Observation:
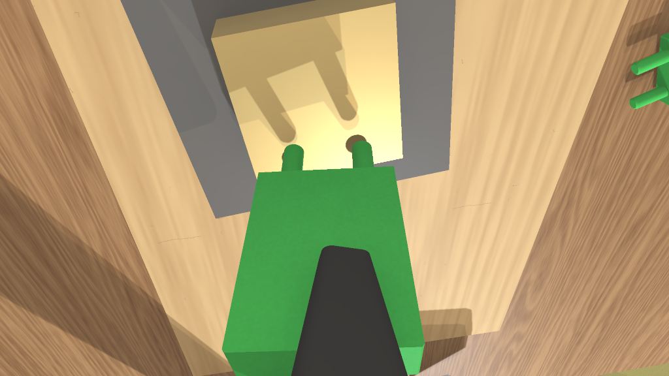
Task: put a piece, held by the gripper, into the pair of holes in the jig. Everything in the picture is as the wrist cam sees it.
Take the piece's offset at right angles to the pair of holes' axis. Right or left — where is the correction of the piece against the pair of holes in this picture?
Left

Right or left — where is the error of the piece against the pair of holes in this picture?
Right

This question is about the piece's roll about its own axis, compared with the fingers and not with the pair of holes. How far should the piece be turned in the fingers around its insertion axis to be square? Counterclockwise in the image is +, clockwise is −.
-16°

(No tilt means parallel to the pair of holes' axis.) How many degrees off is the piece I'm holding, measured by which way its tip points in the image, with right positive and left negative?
9°

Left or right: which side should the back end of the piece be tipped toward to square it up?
Right

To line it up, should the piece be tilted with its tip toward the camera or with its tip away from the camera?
Tilt it 4° with its tip away from the camera.

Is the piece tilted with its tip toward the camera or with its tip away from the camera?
It's tilted 4° with its tip toward the camera.

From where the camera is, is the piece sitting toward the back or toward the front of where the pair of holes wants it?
front

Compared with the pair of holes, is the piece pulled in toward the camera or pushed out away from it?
Pulled in

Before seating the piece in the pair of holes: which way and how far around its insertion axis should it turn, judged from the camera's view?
counterclockwise 4°

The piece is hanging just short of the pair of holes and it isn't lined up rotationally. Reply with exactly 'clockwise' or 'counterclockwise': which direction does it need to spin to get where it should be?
counterclockwise

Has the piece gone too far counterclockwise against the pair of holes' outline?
No
